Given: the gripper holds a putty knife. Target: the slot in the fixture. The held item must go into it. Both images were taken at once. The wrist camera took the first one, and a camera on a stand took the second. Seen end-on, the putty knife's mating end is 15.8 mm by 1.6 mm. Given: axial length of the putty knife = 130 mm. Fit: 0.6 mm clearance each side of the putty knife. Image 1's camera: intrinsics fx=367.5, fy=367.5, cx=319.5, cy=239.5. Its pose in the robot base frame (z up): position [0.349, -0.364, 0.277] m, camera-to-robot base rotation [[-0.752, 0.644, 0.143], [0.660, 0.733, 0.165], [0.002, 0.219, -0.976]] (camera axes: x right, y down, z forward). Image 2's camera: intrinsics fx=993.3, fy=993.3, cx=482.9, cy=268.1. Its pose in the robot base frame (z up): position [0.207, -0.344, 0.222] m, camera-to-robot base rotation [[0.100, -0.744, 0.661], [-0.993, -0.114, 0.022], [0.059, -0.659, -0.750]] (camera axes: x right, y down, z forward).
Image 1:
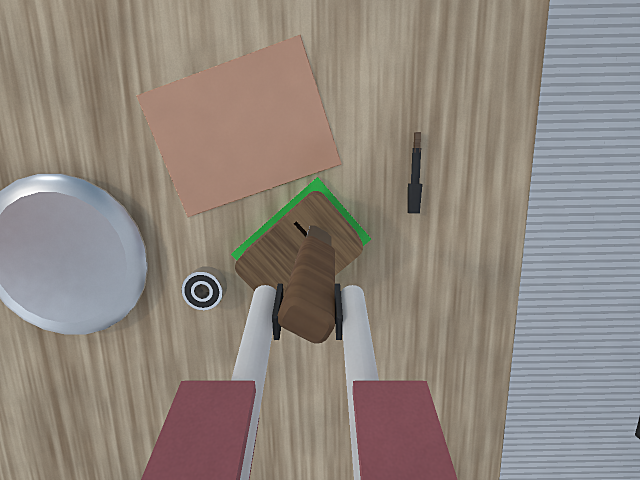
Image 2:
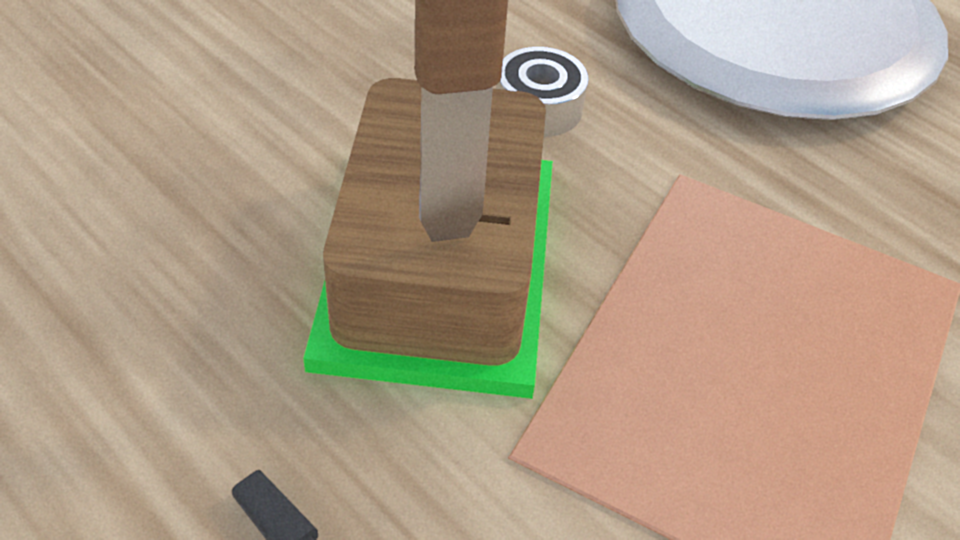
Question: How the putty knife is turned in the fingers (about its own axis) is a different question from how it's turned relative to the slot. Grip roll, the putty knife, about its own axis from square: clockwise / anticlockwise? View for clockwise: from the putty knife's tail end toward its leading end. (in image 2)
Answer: Clockwise
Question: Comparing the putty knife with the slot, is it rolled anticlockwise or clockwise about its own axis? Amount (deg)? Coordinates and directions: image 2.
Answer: 20° anticlockwise
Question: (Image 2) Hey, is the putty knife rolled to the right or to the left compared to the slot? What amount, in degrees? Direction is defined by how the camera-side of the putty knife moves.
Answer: 20° right
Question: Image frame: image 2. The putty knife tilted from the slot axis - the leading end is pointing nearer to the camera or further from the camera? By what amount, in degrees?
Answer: 4° nearer
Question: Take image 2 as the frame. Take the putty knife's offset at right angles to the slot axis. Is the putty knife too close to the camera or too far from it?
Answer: Too close
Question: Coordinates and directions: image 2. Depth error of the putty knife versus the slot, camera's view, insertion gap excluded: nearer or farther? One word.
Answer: nearer
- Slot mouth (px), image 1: [303, 232]
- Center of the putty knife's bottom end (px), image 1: [320, 229]
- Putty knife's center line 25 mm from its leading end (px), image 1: [319, 239]
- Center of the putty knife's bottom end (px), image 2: [450, 238]
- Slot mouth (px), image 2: [477, 216]
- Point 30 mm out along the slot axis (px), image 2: [484, 129]
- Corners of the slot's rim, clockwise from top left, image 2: [446, 209], [510, 216], [509, 224], [444, 217]
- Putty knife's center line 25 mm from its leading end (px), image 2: [453, 161]
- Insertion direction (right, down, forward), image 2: [-0.06, 0.66, 0.75]
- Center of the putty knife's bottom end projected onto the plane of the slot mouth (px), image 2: [449, 241]
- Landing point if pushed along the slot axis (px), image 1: [320, 229]
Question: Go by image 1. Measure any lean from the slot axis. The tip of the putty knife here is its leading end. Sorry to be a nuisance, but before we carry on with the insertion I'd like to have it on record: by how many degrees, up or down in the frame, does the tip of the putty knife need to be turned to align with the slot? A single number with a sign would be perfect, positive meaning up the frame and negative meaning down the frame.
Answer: -3°
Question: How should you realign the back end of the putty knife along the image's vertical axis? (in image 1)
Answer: Tilt it up
